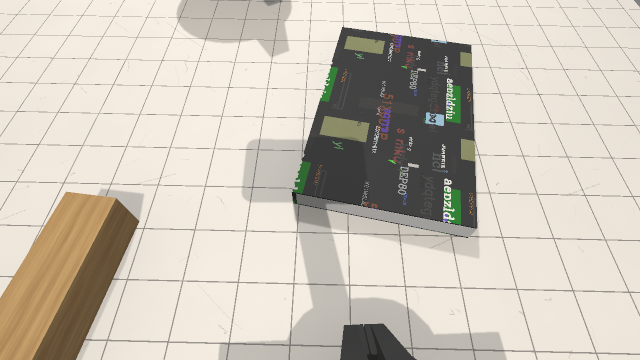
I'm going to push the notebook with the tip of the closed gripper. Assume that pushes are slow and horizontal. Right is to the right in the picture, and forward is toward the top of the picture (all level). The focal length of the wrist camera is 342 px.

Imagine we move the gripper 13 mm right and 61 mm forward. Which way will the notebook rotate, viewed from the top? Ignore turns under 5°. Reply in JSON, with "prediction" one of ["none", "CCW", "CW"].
{"prediction": "none"}

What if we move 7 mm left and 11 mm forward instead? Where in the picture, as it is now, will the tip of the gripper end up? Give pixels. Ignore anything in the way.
(343, 305)

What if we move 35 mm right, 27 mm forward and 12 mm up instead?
(450, 254)
